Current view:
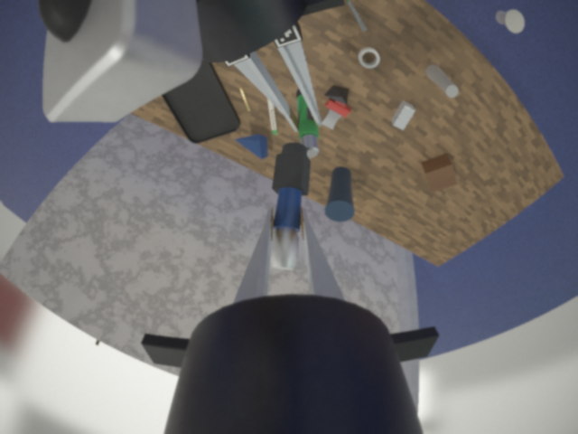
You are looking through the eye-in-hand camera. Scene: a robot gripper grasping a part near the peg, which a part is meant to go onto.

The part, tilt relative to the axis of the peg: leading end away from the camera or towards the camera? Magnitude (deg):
4° towards

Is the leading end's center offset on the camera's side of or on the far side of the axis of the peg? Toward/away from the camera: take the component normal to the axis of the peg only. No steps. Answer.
camera's side

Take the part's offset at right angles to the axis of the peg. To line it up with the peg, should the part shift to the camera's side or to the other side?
the other side

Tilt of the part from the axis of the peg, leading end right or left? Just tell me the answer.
right

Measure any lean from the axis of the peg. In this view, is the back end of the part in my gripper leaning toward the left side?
Yes

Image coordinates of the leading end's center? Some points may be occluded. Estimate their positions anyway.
x=294, y=149

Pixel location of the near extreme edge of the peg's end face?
x=310, y=150

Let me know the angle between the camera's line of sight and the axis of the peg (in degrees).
55

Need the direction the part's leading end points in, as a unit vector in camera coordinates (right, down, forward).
[0.10, -0.95, 0.29]

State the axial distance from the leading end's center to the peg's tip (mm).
2

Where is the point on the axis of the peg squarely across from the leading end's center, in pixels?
x=310, y=155

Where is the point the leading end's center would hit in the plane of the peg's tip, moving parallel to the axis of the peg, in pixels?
x=294, y=147

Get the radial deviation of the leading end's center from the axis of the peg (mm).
17
